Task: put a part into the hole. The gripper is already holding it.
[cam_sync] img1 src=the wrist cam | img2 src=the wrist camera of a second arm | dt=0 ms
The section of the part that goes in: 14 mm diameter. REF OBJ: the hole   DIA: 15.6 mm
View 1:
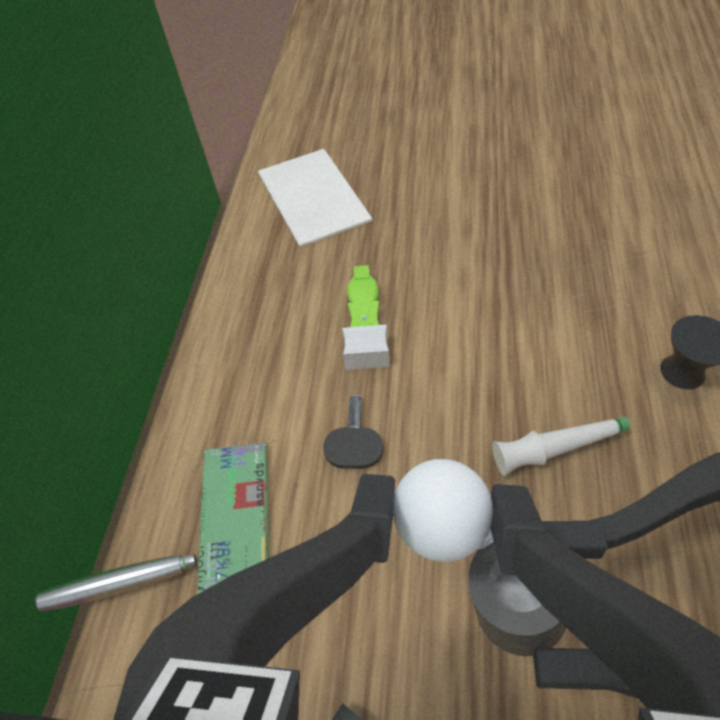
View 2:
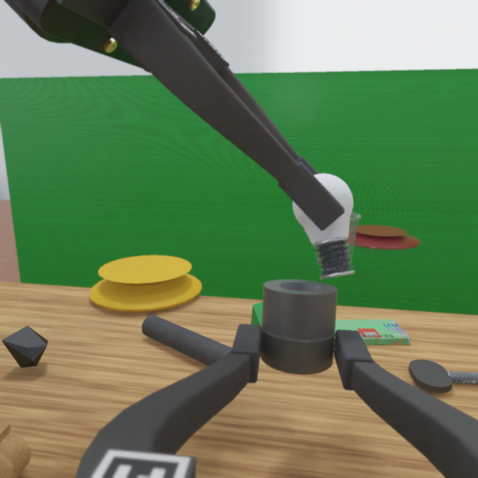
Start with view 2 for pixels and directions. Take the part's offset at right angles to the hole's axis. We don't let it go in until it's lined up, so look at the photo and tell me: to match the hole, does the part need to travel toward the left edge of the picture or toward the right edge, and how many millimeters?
Toward the left edge, 13.5 mm
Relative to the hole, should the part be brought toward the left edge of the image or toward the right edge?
It should be brought toward the left edge.
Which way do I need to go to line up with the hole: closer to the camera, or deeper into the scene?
Closer to the camera.
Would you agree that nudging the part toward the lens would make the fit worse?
No
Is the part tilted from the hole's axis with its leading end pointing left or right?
Right
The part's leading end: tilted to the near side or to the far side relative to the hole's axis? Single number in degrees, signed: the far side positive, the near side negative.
-11
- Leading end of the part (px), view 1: [475, 523]
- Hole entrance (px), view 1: [519, 580]
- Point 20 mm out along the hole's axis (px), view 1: [518, 555]
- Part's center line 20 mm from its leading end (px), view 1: [453, 514]
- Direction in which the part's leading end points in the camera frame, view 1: [0.43, 0.34, 0.84]
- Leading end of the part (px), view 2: [337, 276]
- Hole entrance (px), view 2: [300, 286]
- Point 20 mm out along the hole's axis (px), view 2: [302, 231]
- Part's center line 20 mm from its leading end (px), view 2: [327, 225]
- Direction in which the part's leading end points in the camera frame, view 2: [0.17, 0.97, -0.15]
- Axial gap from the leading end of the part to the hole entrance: 2.7 mm
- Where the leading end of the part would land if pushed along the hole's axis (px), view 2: [337, 283]
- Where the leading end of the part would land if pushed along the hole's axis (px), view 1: [476, 527]
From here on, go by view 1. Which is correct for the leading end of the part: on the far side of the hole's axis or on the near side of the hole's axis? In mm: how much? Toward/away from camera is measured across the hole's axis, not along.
15.1 mm to the far side
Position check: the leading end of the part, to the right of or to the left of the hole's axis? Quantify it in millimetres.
9.7 mm left
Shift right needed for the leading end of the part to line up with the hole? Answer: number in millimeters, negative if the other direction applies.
9.7
